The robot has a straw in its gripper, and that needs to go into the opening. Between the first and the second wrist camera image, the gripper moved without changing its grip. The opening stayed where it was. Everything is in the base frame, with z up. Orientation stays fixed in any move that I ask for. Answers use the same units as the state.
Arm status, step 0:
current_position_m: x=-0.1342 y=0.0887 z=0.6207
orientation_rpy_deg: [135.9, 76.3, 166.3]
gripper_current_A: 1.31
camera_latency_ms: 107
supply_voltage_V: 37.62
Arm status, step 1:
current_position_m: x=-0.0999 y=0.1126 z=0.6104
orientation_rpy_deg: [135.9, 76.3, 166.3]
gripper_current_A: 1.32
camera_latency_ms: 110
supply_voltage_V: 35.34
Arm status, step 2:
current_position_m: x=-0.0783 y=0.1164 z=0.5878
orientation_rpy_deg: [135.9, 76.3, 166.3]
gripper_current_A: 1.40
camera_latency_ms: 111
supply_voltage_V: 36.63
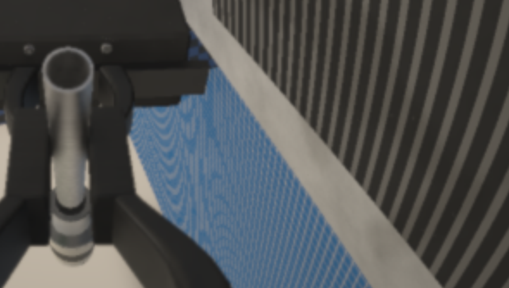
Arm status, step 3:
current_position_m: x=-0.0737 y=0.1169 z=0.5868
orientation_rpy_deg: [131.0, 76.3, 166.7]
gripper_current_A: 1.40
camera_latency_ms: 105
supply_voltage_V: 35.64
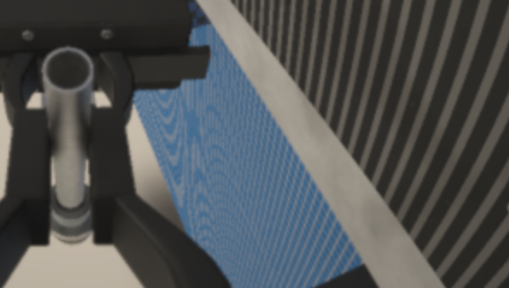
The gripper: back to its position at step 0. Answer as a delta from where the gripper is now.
x=-0.0605 y=-0.0282 z=0.0339
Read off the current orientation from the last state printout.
[131.0, 76.3, 166.7]
